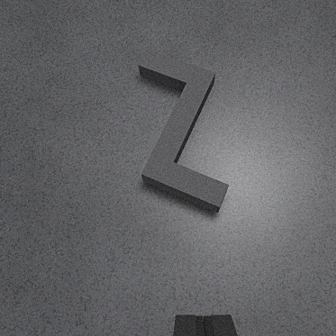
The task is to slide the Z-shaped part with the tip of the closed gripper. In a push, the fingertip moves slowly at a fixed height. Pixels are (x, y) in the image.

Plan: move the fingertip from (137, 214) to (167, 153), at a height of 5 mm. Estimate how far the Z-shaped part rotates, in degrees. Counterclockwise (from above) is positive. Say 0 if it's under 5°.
0
